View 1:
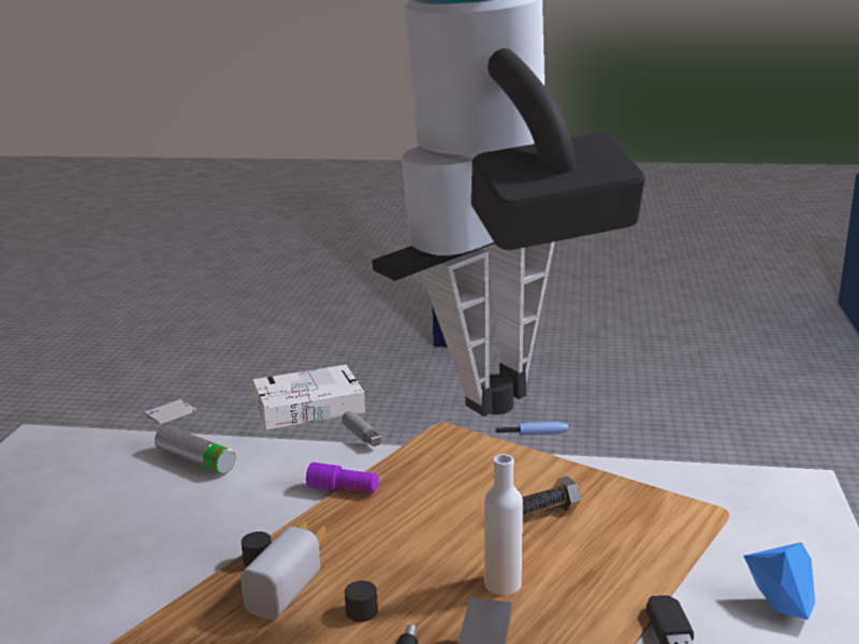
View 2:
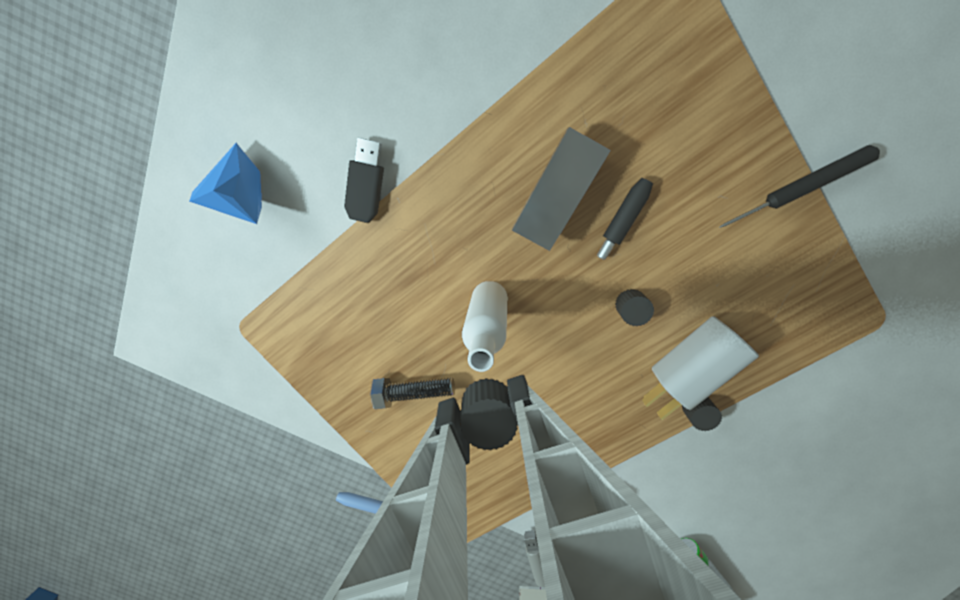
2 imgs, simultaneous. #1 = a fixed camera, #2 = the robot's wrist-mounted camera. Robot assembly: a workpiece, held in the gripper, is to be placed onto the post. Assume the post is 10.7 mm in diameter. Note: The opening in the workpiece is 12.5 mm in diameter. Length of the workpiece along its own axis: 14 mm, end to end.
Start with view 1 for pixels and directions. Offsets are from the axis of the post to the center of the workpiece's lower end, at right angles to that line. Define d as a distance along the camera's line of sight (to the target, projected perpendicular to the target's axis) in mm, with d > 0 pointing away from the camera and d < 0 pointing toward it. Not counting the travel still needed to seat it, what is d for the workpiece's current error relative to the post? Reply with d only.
-3.2
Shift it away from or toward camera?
Away
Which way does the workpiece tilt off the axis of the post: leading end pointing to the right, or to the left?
Right
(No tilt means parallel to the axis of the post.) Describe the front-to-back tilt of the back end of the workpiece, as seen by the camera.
Leaning toward the camera
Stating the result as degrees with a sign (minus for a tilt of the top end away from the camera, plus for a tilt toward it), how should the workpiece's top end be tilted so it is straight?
-5°
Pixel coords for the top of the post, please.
[503, 459]
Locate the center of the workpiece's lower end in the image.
[497, 405]
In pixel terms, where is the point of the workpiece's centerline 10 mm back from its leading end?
[496, 389]
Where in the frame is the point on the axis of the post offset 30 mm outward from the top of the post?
[503, 409]
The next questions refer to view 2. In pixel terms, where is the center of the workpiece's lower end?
[487, 402]
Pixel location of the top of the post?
[480, 360]
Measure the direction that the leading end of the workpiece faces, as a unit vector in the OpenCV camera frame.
[0.00, -0.26, 0.96]
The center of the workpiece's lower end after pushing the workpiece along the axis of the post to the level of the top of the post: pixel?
[491, 357]
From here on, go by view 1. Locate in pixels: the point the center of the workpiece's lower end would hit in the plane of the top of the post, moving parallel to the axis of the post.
[496, 462]
